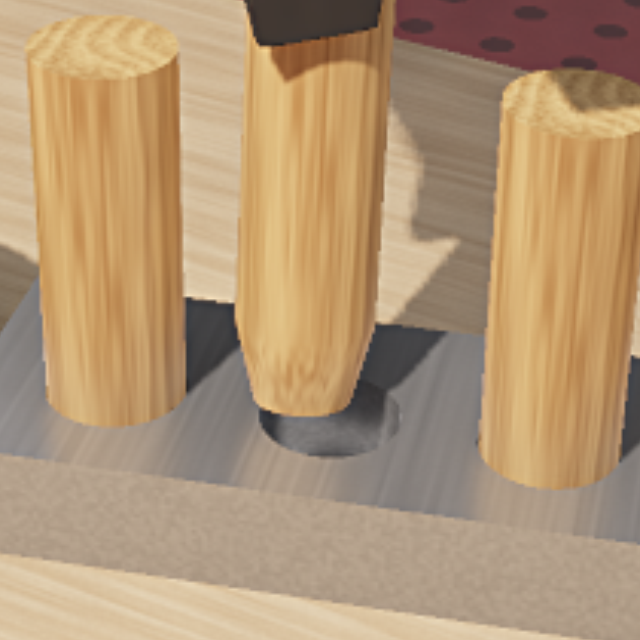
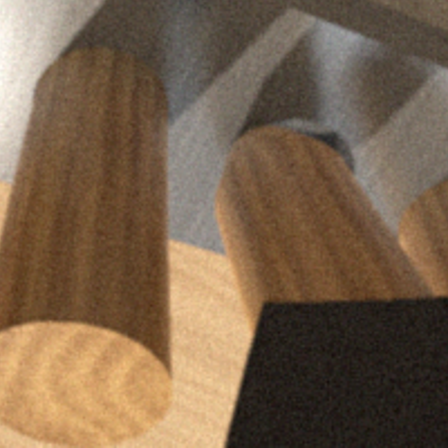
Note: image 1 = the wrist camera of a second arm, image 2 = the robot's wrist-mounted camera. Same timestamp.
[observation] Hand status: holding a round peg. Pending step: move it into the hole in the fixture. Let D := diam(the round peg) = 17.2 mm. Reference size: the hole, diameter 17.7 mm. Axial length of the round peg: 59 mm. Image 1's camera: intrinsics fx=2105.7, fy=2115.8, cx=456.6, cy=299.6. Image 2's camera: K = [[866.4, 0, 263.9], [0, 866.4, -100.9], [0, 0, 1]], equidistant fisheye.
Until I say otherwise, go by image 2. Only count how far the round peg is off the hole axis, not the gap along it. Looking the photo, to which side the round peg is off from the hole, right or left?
Left

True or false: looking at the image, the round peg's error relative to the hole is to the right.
False

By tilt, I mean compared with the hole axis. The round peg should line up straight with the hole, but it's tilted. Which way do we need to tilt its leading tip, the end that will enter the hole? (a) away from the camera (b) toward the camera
b

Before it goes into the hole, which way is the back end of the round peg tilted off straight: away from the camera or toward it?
The back end is tilted 10° toward the camera.

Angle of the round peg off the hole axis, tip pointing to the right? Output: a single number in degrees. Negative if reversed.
-6

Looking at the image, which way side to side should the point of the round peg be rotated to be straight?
Right

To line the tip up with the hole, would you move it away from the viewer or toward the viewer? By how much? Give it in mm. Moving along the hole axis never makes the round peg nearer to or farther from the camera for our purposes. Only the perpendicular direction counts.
3.0 mm away
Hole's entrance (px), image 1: [330, 415]
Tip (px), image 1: [301, 397]
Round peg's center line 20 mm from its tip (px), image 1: [309, 243]
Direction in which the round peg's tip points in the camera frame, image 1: [-0.07, 0.94, 0.33]
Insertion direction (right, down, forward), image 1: [-0.05, 0.85, 0.53]
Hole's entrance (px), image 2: [291, 174]
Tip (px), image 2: [269, 167]
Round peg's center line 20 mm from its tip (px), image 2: [302, 238]
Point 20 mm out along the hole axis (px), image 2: [313, 272]
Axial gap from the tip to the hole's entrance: 1.4 mm
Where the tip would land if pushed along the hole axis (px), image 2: [268, 160]
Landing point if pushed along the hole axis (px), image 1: [301, 407]

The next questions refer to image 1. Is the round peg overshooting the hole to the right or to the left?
left

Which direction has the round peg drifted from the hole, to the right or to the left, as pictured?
It has drifted to the left.
